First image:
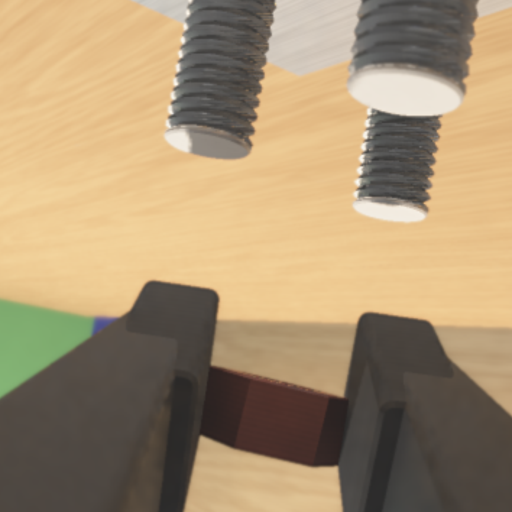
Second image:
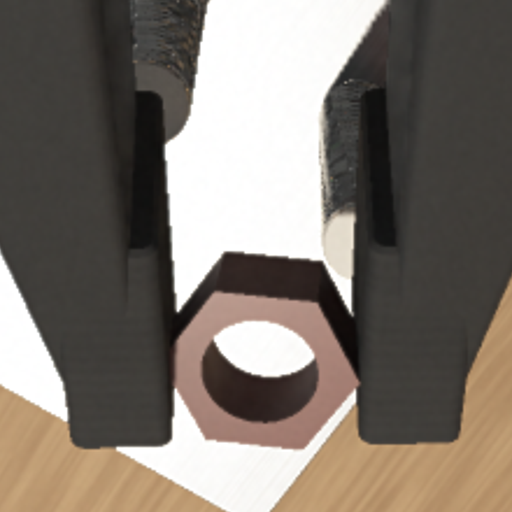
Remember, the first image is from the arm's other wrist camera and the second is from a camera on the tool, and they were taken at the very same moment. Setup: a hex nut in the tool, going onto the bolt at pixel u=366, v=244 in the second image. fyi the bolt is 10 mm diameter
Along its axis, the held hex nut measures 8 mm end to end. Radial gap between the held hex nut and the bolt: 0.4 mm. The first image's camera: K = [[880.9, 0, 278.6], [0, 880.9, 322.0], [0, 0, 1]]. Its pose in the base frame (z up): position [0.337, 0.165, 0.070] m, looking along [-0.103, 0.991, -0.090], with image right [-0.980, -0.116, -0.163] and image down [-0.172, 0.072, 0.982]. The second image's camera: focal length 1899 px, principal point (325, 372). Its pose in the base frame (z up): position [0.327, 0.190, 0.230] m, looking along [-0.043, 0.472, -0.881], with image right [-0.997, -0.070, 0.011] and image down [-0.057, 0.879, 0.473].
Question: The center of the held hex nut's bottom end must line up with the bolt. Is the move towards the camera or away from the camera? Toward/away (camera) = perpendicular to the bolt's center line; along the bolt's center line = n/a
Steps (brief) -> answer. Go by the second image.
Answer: The second image: leading end at (268, 327), bolt at (366, 244)
The first image: leading end at (282, 382), bolt at (389, 212)
Let g be the gap along the axis, d the offset away from the second image's camera, and s the offset to the right in the second image
s ≈ -10.1 mm
In the second image it looks 7.2 mm out along the axis: 0.41 g + 0.91 d + 0.05 s = 7.2
In the first image it looks 22.3 mm out along the axis: 0.97 g + 0.23 d + 0.03 s = 22.3
Solving: g = 23.8 mm, d = -2.3 mm
Answer: Away

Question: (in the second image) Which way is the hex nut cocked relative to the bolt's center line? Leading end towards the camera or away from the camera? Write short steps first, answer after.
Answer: If it were straight, the hex nut would be seen about 27° from end-on
It's seen about 30° from end-on
Its tail end leans 30 - 27 = 3° away from the camera, so its leading end points towards the camera
Answer: Towards

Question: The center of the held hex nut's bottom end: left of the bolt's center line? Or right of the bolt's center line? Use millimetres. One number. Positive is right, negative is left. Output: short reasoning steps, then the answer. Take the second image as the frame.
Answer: Leading end at (268, 327), bolt at (366, 244)
Gap along the axis ≈ 23.7 mm
Pushed straight on, it lands at (271, 226)
Its miss has a component of 94.4 px left
Scale that way ≈ 9.35 px/mm
Offset = 94.4 / 9.35 = 10.1 mm
Answer: -10.1

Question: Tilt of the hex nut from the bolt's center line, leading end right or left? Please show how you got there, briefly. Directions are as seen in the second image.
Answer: Leading end at (268, 327)
10 mm back along its center line: (258, 381)
If it were straight, that would be at (266, 377)
The difference has a component of 8.5 px left
At about 10.97 px/mm, that's 8.5 / 10.97 = 0.8 mm
Its tail end leans asin(0.8 / 10) = 5° that way, so its leading end points right
Answer: Right
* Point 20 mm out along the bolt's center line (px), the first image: (365, 366)
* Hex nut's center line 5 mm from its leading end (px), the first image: (272, 421)
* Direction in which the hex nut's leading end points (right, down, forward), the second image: [0.07, -0.51, 0.85]
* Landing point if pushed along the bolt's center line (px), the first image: (313, 195)

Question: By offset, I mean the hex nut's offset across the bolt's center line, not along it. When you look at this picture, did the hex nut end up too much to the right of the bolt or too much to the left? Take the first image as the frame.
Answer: left
